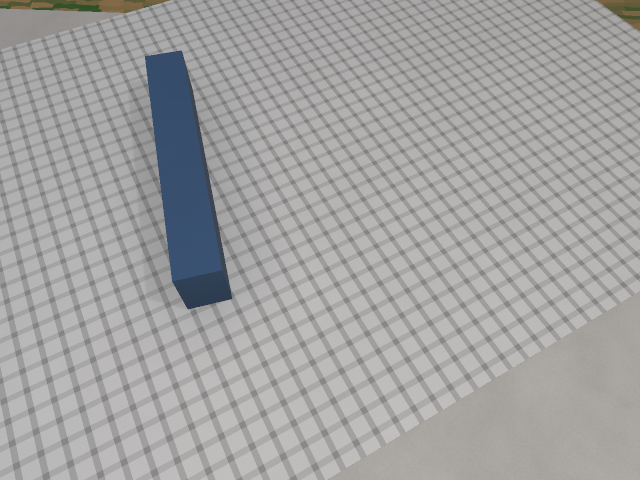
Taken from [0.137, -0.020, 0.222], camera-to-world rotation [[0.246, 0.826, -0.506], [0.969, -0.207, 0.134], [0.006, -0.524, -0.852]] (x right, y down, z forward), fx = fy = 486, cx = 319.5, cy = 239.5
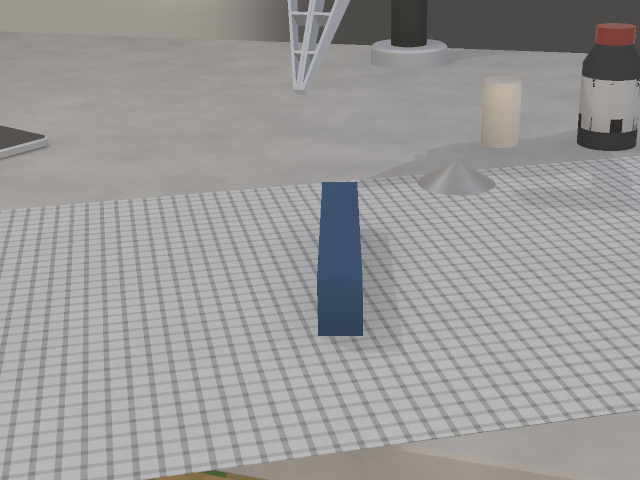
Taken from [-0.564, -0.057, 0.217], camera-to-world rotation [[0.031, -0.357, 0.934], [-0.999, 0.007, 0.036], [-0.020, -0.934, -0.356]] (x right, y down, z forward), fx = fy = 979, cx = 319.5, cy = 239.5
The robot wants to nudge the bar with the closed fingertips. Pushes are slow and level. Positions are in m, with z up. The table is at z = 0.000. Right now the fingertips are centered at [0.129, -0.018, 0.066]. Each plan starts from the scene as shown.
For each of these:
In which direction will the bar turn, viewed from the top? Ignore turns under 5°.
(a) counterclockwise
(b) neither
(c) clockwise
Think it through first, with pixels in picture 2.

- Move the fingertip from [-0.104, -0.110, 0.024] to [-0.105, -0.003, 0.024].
Center of mass: [340, 249]
Path: [459, 271] to [249, 273]
Looking along the push, its line passes 0.055 m left of the center of mass.
Pushing on the left turns it clockwise.
Answer: c

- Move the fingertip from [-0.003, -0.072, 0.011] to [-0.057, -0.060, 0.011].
Center of mass: [340, 249]
Path: [379, 227] to [360, 260]
Looking along the push, its line passes 0.013 m left of the center of mass.
The fingertip meets that side 77° from head-on, so it slides along it, and the force ends up near the center of mass.
Answer: b

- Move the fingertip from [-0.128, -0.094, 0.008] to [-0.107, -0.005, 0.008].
Center of mass: [340, 249]
Path: [431, 320] to [255, 303]
Looking along the push, its line passes 0.065 m left of the center of mass.
Pushing on the left turns it clockwise.
Answer: c

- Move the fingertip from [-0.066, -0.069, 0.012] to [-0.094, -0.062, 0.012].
Center of mass: [340, 249]
Path: [376, 266] to [364, 286]
Looking along the push, its line passes 0.023 m left of the center of mass.
The fingertip meets that side 76° from head-on, so it slides along it, and the force ends up near the center of mass.
Answer: b
